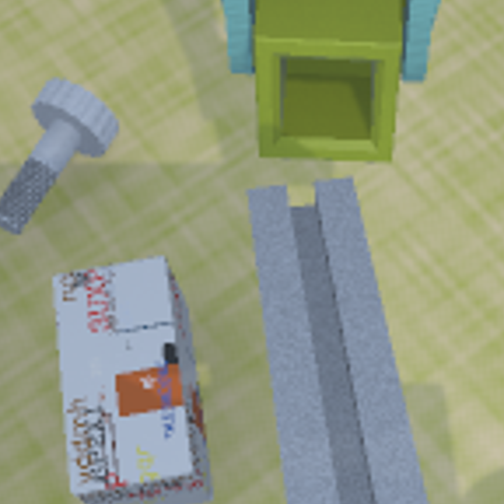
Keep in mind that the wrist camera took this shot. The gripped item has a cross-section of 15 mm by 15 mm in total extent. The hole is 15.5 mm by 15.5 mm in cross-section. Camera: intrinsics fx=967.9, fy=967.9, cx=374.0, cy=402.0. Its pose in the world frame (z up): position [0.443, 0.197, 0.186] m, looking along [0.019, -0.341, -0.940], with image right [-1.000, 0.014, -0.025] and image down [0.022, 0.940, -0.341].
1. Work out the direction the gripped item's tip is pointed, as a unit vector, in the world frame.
[0.16, -0.94, -0.30]
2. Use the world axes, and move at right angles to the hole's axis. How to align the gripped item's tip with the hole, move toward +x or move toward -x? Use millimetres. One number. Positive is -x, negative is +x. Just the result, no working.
2.6
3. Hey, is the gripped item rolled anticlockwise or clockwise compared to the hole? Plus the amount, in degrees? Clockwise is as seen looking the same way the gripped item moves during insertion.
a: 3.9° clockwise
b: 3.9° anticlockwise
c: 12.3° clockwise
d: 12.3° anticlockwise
b
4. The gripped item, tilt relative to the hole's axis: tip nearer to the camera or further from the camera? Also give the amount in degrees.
further, 1.5°
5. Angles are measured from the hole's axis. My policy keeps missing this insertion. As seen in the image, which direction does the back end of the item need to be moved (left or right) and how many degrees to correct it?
Left, 8.9 degrees
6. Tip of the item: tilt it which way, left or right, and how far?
8.9° to the right
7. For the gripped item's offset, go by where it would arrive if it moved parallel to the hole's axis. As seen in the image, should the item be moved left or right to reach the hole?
Right
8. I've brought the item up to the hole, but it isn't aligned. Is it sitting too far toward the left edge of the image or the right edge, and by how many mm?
The left edge, 2.7 mm
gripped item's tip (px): [303, 223]
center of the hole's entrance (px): [326, 105]
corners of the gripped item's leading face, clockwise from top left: [246, 189], [352, 176], [355, 254], [258, 266]
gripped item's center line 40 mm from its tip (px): [342, 442]
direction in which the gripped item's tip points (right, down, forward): [-0.16, -0.78, 0.61]
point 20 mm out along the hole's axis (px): [323, 185]
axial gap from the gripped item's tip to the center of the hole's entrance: 29.5 mm
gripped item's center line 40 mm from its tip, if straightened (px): [291, 448]
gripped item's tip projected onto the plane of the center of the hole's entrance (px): [310, 101]
